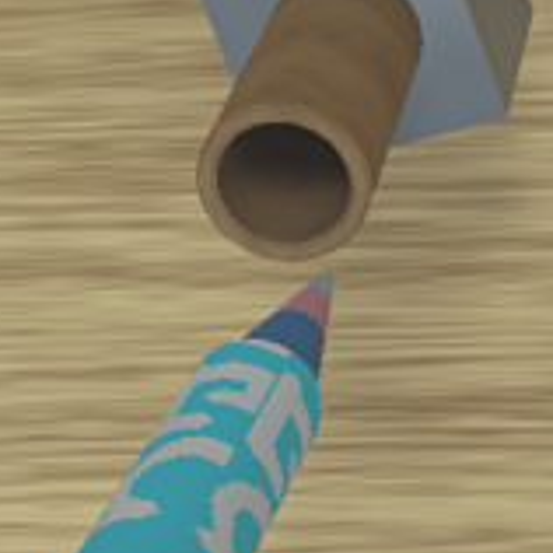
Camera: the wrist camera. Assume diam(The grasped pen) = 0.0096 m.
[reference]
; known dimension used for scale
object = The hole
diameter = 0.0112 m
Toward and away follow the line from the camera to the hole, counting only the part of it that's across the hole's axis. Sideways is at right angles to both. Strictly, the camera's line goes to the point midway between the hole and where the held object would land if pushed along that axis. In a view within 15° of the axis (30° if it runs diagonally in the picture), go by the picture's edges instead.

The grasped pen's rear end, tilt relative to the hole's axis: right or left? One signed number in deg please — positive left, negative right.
5

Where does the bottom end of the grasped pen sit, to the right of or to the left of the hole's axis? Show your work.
Leading end at (328, 276), hole at (282, 185)
Gap along the axis ≈ 9.3 mm
Pushed straight in, it lands at (348, 221)
Its miss has a component of 74.2 px right
Scale that way ≈ 12.22 px/mm
Offset = 74.2 / 12.22 = 6.1 mm
Final answer: right

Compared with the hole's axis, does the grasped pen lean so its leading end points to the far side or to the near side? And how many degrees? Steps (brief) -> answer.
Leading end at (328, 276)
30 mm back along its center line: (218, 467)
If it were straight, that would be at (249, 494)
The difference has a component of 12.2 px to the near side
At about 12.41 px/mm, that's 12.2 / 12.41 = 1.0 mm
Its rear end leans asin(1.0 / 30) = 2° that way, so its leading end points to the far side
Final answer: far side, 2°

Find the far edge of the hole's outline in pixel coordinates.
(261, 240)

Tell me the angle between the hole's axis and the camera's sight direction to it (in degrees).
29°
